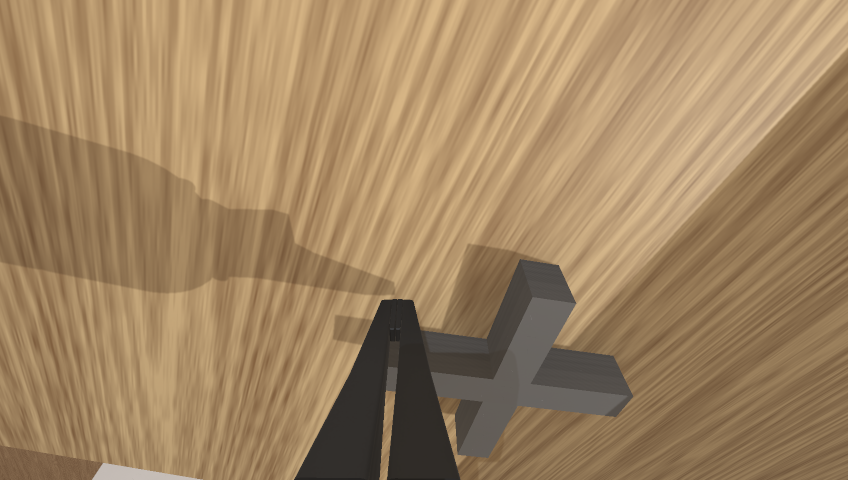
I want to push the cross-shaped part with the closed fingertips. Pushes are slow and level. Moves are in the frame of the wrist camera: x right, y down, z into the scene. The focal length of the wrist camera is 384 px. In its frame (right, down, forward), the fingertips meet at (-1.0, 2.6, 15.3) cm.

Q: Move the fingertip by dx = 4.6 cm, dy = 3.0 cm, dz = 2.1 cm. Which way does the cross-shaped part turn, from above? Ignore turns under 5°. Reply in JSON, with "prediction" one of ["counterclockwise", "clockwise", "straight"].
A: {"prediction": "straight"}
